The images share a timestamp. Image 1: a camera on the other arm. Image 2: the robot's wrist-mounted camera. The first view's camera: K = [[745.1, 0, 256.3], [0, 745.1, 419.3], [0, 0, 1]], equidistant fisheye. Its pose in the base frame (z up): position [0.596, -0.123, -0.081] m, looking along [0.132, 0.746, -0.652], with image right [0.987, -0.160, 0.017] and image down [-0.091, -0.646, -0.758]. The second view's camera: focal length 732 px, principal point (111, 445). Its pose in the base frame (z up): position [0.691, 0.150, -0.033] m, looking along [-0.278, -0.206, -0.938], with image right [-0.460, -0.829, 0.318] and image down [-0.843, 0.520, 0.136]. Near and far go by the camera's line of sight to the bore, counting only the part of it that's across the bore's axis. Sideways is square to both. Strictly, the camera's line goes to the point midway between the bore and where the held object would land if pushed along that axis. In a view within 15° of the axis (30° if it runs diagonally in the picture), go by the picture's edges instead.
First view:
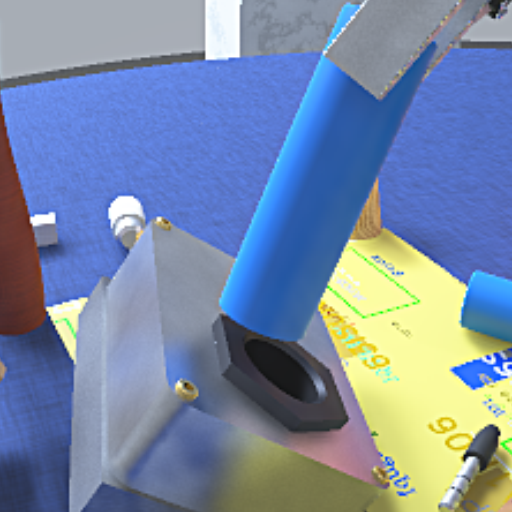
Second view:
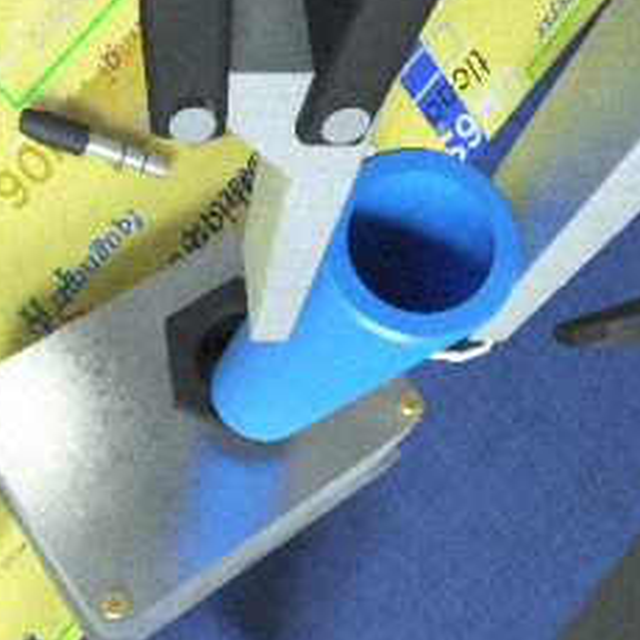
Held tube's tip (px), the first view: (262, 317)
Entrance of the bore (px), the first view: (285, 366)
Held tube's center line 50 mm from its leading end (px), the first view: (327, 169)
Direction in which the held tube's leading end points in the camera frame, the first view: [-0.37, 0.81, 0.46]
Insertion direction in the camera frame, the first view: [-0.57, 0.68, 0.46]
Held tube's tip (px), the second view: (264, 387)
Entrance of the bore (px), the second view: (249, 352)
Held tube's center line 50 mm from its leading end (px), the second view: (319, 336)
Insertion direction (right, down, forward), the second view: [0.00, 0.37, 0.93]
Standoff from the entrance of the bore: 0.83 cm
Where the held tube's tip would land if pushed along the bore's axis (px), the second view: (258, 400)
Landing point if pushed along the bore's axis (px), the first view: (247, 336)
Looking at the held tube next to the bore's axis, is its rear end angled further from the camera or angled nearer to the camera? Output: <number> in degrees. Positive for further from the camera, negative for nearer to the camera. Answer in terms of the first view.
0
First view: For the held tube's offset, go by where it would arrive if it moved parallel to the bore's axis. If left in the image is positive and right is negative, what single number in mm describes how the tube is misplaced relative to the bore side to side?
+15.2 mm
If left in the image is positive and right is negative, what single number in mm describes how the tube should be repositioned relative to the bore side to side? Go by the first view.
-15.2 mm
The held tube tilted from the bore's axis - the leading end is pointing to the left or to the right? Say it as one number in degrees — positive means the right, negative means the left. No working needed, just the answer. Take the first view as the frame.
+14
